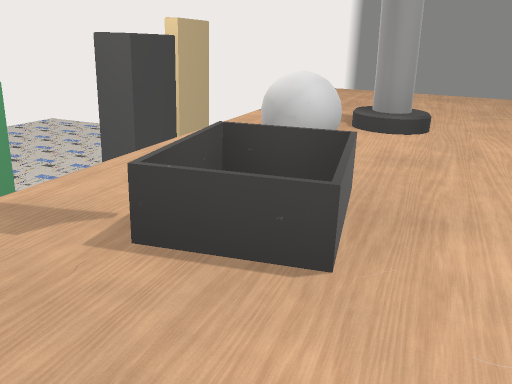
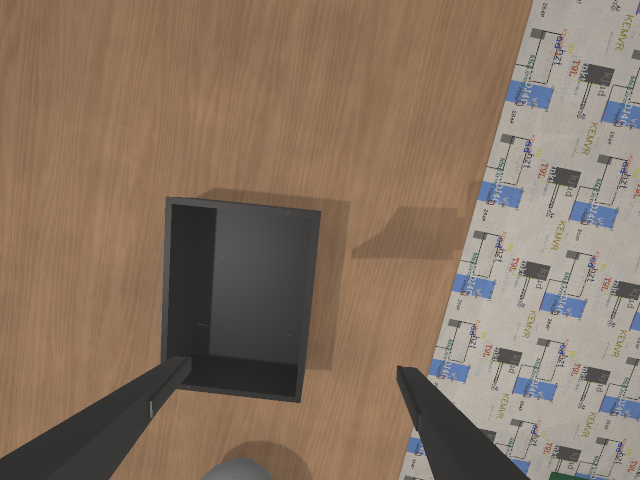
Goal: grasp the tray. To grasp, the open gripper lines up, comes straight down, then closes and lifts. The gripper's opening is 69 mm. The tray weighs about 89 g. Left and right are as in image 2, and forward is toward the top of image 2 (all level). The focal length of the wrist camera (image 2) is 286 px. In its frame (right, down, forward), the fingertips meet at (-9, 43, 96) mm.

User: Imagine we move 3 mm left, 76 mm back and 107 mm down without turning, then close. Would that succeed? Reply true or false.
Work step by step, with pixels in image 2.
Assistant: Open fingertips: (262, 378) and (355, 383)
Their height above the table: 17 mm
Way in: a finger hits the tray at (254, 397).
Answer: false
